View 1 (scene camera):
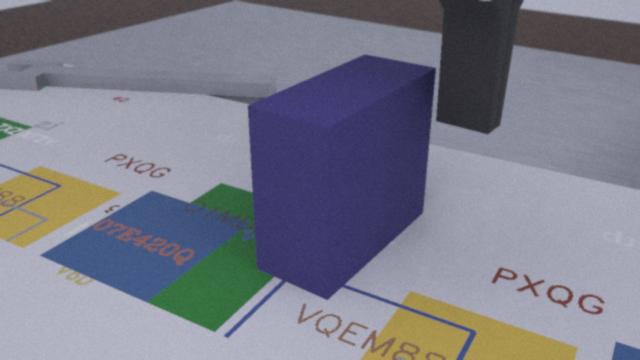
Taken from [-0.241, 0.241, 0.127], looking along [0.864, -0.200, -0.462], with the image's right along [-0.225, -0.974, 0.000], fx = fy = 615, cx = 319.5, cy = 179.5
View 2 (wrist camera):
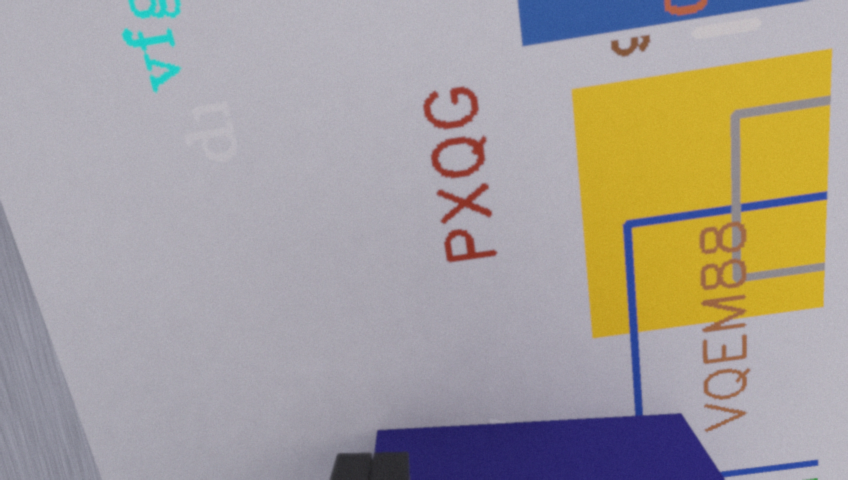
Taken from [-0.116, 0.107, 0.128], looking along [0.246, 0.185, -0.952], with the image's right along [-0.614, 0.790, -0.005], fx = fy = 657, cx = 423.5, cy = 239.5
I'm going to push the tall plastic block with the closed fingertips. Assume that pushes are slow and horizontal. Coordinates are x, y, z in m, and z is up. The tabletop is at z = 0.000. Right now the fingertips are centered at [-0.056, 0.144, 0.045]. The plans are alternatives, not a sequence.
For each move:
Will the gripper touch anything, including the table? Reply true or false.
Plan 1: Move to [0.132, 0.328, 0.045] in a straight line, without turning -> true
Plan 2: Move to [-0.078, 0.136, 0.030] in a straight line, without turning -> false
